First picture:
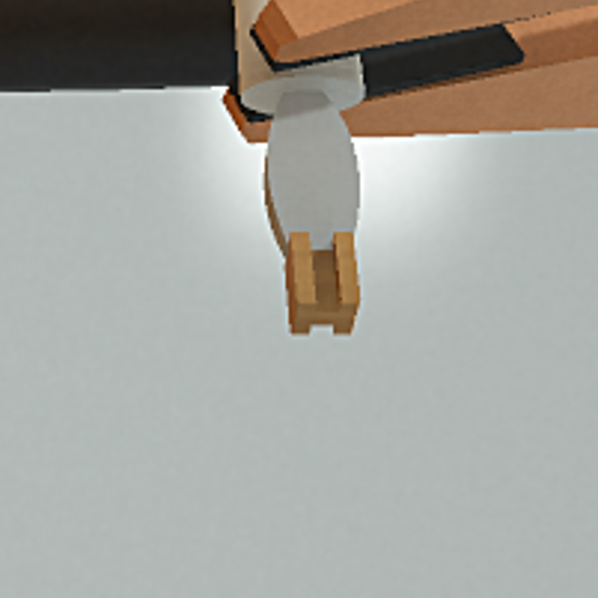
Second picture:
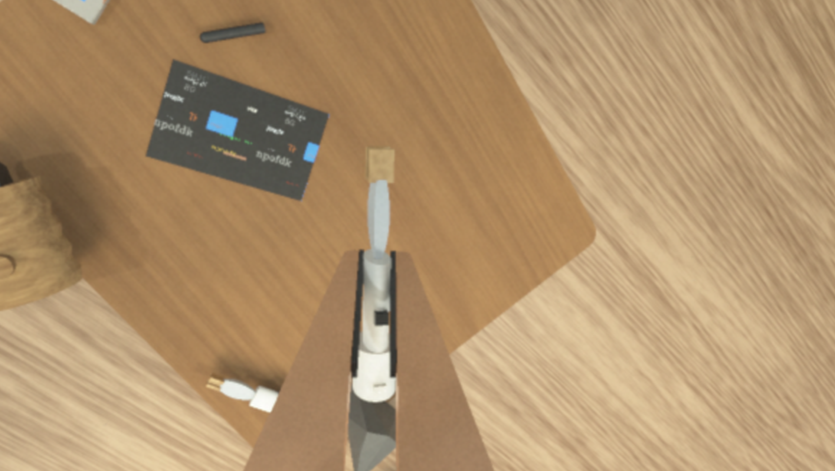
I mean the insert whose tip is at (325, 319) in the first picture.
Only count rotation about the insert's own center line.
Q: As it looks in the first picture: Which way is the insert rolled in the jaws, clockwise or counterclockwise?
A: counterclockwise
